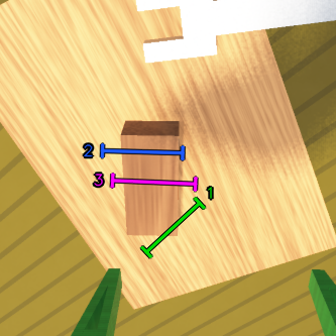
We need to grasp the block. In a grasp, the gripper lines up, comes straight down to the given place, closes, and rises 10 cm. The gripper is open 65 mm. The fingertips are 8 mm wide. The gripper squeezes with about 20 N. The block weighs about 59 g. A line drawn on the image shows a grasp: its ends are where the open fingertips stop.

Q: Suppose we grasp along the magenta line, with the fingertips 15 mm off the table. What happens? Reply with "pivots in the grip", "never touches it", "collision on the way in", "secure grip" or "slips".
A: secure grip
